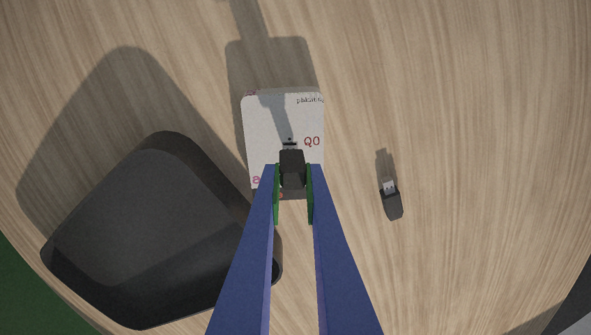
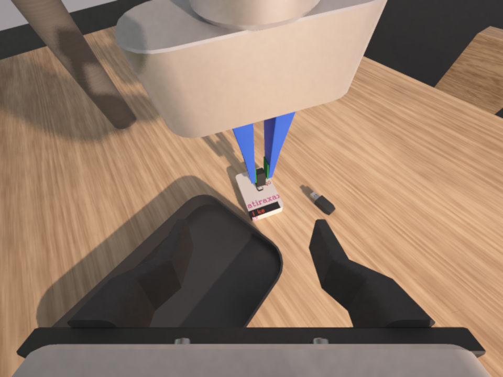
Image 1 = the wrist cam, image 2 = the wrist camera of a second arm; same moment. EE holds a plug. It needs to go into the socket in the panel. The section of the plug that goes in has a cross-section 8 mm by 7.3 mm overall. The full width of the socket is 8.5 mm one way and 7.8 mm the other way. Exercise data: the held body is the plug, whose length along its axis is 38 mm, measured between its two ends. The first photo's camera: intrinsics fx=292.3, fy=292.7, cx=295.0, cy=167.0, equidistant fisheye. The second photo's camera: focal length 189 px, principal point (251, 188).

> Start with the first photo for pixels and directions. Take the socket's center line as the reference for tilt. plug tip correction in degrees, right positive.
2

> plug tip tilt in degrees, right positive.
-2

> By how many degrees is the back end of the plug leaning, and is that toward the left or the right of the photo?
2°, toward the right.

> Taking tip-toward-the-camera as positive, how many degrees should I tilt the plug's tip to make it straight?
2 degrees

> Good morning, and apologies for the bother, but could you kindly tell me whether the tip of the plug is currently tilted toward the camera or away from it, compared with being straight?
Away
